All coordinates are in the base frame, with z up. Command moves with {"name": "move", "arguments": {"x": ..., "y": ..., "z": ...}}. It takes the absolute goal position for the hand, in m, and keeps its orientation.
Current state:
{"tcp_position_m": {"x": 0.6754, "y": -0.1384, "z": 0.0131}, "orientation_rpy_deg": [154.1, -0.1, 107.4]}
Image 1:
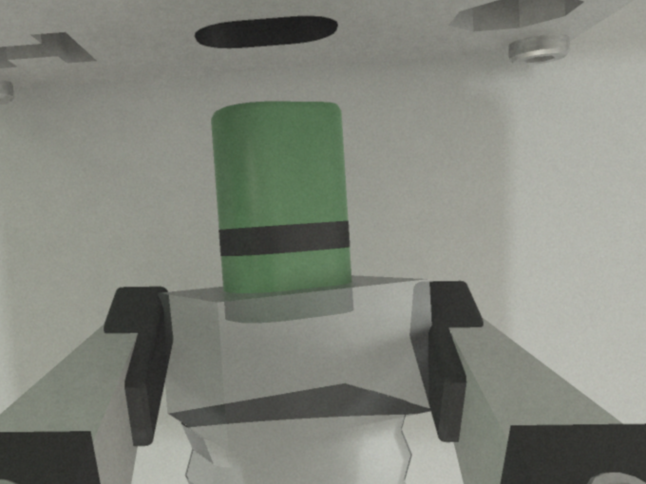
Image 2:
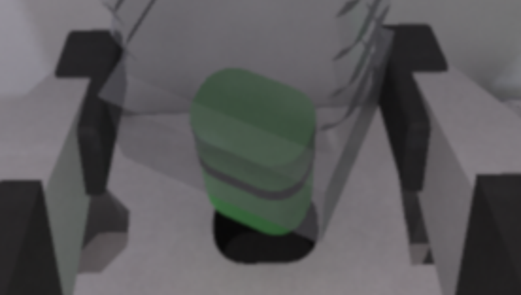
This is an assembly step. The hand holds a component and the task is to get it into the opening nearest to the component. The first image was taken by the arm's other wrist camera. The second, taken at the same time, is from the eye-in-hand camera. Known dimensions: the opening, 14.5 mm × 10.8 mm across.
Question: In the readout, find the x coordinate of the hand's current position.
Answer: 0.6754
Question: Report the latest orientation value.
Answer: [154.1, -0.1, 107.4]
